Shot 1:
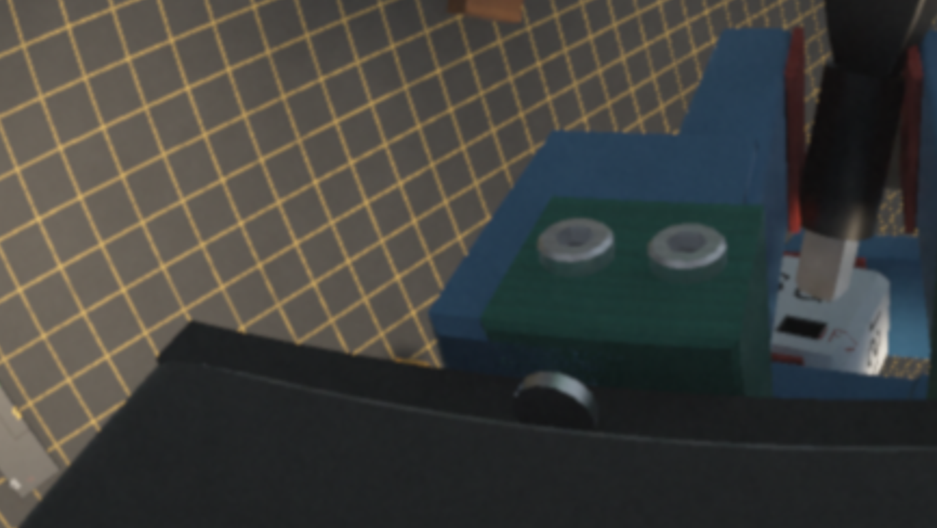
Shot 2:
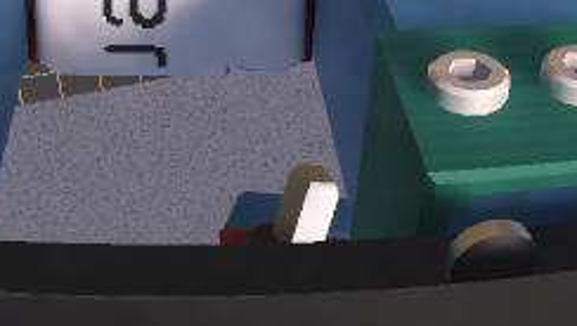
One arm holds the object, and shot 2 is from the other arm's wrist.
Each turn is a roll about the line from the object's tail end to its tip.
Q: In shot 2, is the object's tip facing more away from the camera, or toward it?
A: Toward
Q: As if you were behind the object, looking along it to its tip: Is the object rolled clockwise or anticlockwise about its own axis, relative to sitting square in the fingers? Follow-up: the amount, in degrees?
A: Clockwise, 27°
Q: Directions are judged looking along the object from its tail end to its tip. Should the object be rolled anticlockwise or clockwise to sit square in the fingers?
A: Anticlockwise
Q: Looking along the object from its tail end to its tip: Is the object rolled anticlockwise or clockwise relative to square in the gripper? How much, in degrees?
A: Clockwise, 27°
